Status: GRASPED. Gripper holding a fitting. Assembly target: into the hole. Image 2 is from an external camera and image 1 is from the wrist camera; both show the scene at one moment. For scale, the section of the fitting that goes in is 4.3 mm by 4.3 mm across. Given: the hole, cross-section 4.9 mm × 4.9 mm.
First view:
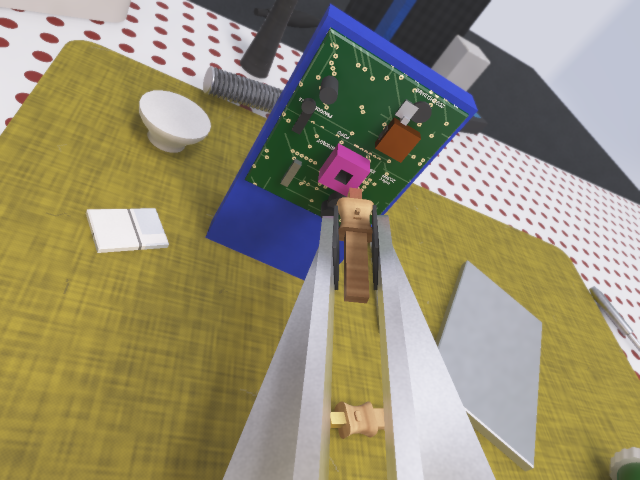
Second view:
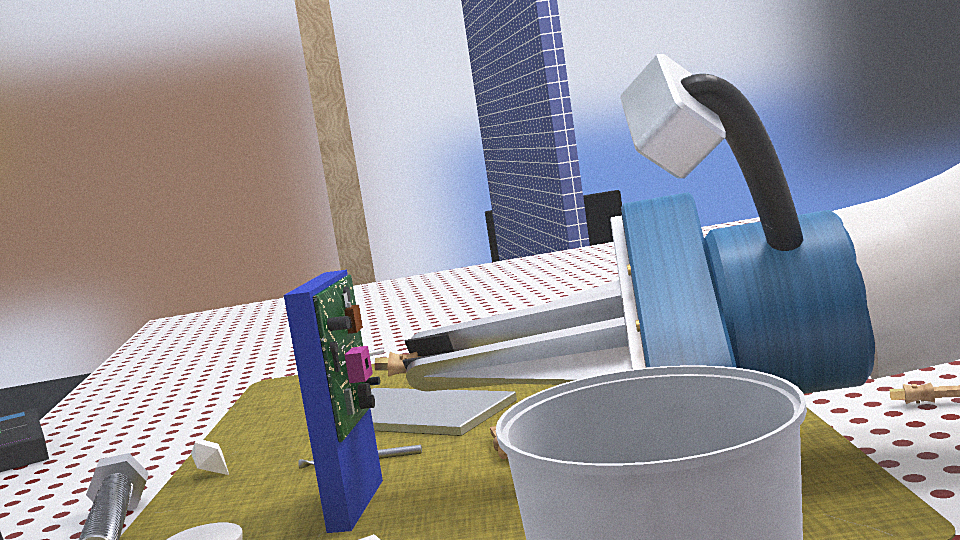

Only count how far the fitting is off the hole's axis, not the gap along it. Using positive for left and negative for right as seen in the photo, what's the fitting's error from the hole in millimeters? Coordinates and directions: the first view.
-4.0 mm

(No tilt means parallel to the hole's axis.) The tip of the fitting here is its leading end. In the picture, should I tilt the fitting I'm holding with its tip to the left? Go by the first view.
No

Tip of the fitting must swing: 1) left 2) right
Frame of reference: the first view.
2

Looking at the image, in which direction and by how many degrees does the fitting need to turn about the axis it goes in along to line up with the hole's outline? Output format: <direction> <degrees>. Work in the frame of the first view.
clockwise 21

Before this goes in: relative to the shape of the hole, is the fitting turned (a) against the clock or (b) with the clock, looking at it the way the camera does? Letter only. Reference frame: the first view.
a

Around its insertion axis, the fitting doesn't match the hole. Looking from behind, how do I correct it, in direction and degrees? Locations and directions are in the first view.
Clockwise by 21°

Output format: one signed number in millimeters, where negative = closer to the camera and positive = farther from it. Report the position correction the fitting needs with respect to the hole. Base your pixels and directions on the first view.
-4.7

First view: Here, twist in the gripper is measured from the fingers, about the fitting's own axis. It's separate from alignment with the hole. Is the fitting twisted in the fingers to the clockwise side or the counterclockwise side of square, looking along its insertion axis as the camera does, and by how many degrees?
the clockwise side, 12 degrees

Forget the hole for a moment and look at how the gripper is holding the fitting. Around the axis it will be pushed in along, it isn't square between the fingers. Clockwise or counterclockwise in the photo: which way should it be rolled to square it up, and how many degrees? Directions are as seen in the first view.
counterclockwise, 12 degrees

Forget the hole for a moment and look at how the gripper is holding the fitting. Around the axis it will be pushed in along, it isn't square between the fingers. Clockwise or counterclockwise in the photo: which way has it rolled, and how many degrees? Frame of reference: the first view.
clockwise, 12 degrees

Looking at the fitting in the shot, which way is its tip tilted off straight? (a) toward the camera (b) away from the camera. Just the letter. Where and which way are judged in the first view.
a

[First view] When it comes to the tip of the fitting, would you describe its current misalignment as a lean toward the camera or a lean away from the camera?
Toward

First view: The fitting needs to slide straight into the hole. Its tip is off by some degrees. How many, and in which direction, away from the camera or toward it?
11 degrees, toward the camera.
